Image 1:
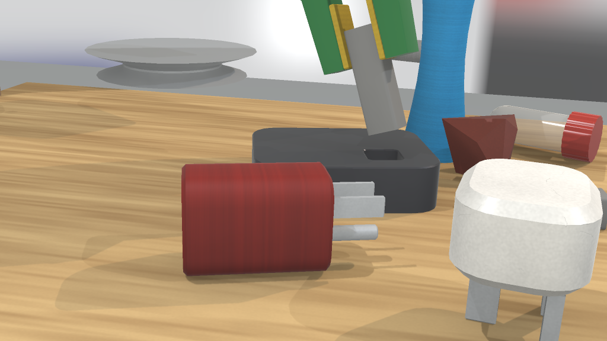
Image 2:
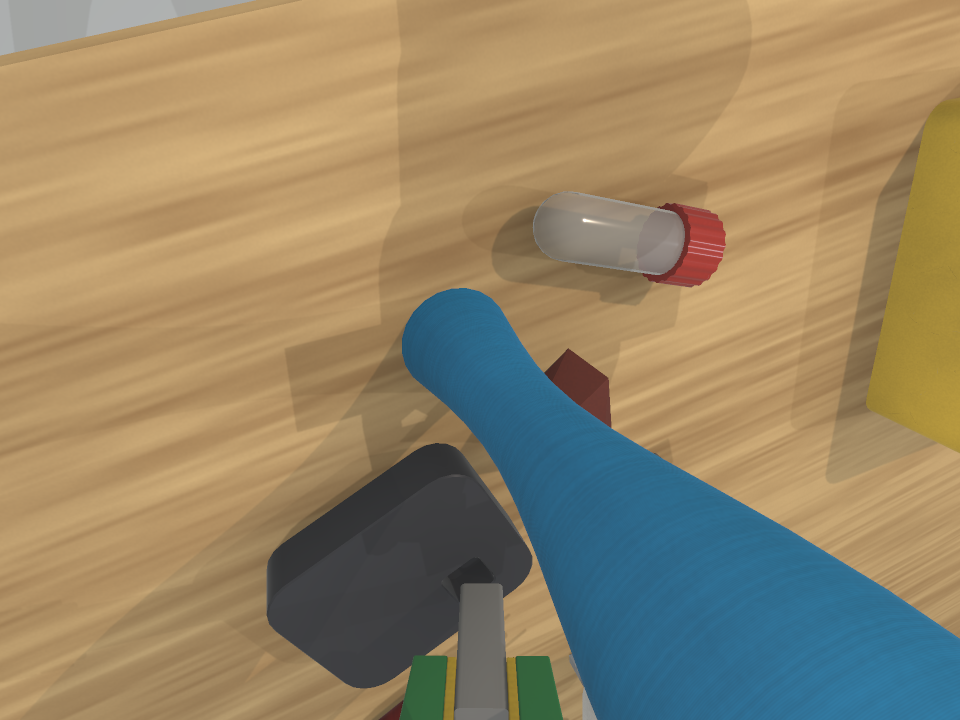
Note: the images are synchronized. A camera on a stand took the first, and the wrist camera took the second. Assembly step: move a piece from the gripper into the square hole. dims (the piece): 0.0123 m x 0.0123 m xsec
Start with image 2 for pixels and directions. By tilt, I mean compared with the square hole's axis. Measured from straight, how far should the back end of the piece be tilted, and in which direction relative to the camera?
11°, away from the camera

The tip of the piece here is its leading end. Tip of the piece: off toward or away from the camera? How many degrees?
Away, 11°

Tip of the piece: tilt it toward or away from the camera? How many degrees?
Toward, 11°

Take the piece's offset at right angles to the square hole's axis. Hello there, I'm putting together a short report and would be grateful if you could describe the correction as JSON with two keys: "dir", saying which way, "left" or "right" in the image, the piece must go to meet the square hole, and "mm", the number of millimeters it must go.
{"dir": "left", "mm": 1}

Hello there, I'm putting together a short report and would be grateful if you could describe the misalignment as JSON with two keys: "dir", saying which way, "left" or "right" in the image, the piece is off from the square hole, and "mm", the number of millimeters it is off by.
{"dir": "right", "mm": 1}

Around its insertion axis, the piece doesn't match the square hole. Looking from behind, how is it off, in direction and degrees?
Clockwise by 31°

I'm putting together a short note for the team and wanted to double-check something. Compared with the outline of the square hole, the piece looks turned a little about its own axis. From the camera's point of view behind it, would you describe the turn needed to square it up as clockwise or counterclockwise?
Counterclockwise

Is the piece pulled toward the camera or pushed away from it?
pulled

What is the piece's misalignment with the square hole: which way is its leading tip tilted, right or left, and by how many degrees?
Right, 17 degrees
